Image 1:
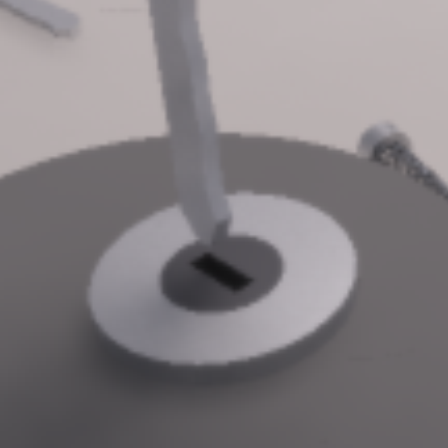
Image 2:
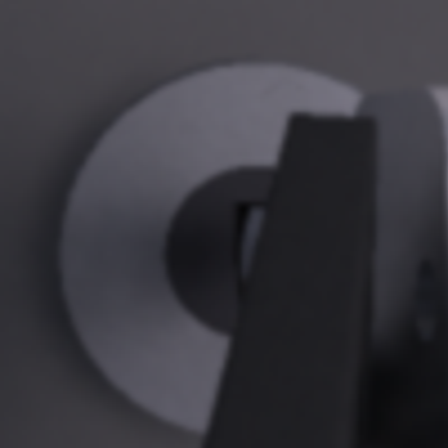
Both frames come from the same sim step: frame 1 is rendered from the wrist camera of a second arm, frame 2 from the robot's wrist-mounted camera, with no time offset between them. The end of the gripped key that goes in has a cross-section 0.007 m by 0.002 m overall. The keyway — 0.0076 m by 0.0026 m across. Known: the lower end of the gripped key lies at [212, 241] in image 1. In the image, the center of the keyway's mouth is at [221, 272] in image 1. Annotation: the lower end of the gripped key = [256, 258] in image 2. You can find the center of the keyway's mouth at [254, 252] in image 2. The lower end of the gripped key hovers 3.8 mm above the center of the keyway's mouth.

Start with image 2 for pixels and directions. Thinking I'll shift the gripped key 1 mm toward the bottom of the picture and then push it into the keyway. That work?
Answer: No. Swing the gripped key's rear end 10° left and 12° toward the bottom of the picture, pivoting on its tip. Twist it 3° counterclockwise, as seen from its rear end. Then make that move, and slide it straight in.
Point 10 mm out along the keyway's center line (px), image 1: [207, 194]
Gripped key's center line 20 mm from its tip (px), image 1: [184, 52]
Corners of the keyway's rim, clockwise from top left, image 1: [188, 264], [207, 251], [255, 281], [236, 293]
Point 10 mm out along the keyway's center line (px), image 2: [259, 291]
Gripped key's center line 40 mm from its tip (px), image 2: [408, 289]
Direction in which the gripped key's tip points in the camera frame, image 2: [-0.29, 0.11, 0.95]
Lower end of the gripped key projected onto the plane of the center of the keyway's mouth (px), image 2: [254, 244]
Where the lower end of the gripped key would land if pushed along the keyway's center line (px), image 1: [217, 269]
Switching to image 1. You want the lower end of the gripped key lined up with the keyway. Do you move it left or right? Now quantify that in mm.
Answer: 0 mm
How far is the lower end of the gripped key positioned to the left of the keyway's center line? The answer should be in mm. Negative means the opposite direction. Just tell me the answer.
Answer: 0
